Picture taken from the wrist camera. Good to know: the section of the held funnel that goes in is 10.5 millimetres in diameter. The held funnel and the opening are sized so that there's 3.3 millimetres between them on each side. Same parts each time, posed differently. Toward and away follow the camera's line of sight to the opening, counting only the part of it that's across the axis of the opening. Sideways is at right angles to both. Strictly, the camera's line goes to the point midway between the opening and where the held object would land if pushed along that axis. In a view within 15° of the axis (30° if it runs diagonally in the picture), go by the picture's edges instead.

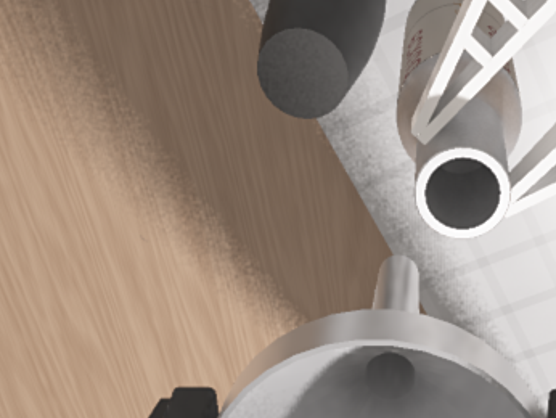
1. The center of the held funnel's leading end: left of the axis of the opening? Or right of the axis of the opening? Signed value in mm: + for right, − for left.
-14
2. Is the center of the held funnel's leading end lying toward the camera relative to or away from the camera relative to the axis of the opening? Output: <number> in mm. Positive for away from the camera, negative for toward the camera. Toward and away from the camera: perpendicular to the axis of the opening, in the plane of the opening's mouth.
10
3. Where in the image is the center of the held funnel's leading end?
(398, 273)
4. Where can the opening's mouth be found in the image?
(462, 194)
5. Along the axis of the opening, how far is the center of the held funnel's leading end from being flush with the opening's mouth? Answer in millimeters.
20 mm

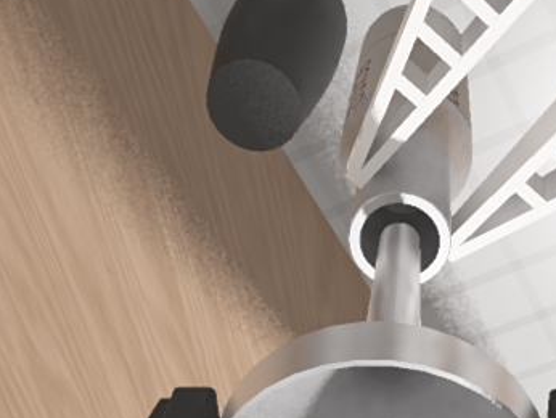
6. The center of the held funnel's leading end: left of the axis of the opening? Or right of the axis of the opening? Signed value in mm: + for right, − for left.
0
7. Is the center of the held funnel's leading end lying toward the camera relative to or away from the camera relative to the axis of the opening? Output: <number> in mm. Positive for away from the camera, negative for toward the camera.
0
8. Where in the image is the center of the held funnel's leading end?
(399, 241)
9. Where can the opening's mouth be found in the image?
(399, 241)
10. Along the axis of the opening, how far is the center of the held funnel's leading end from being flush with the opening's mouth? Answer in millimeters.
0 mm

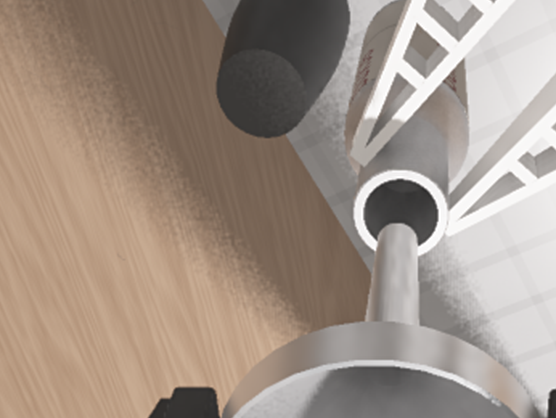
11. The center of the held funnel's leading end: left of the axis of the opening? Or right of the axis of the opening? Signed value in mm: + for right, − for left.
0
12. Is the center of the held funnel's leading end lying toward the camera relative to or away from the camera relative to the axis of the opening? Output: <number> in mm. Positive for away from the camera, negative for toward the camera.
-2
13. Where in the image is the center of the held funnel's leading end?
(397, 241)
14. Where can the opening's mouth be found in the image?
(400, 215)
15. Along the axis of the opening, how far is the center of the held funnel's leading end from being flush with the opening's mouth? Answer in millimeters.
18 mm

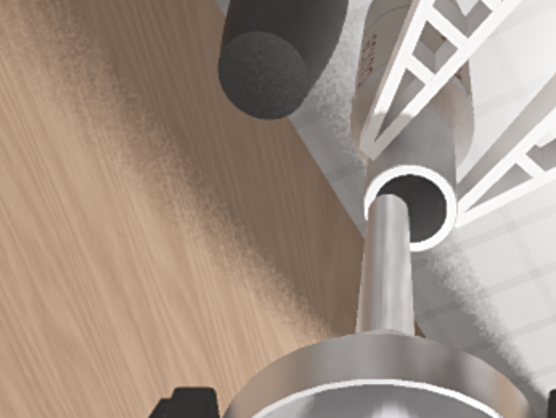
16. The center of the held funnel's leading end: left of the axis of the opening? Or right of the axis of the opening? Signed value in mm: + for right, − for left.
-5
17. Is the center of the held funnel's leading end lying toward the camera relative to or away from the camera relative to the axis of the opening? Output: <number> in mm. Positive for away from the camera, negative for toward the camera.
-9
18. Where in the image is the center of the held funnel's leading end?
(388, 213)
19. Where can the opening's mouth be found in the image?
(410, 209)
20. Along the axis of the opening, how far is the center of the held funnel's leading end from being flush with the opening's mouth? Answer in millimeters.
22 mm

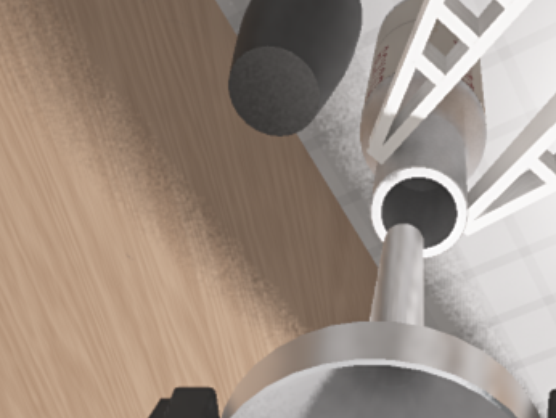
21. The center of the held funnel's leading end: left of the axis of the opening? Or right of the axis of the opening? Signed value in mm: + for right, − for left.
-3
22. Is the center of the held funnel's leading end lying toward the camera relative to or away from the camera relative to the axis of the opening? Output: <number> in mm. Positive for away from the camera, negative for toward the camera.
0
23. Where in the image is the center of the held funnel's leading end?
(403, 242)
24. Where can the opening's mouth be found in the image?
(419, 213)
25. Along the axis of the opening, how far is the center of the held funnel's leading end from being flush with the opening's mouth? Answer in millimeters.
15 mm

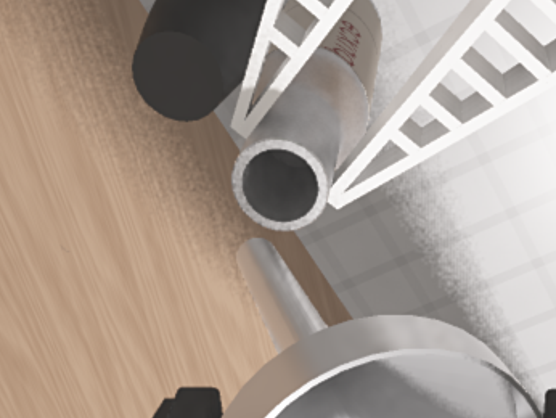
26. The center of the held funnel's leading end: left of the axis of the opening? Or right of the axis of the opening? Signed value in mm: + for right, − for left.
0
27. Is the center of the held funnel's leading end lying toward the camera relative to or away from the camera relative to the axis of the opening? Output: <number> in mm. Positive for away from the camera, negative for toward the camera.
6
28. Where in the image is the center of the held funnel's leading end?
(256, 256)
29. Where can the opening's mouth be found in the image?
(280, 186)
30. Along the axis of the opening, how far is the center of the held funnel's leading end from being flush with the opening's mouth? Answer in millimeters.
25 mm

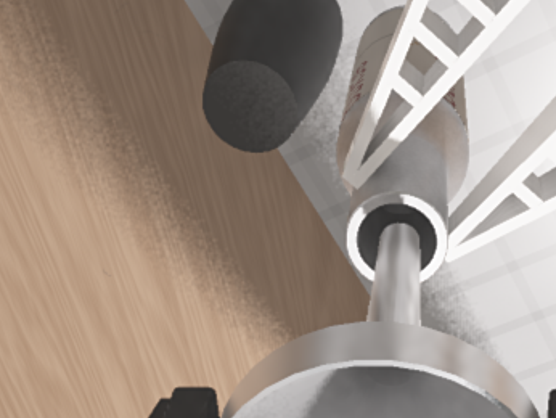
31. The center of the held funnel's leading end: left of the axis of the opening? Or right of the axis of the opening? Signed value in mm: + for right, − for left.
1
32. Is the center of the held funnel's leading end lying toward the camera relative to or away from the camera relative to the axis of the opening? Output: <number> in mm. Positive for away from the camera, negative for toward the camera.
0
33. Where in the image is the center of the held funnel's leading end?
(399, 241)
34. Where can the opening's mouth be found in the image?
(396, 241)
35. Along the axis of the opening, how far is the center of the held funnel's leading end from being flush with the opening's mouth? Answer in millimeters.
0 mm
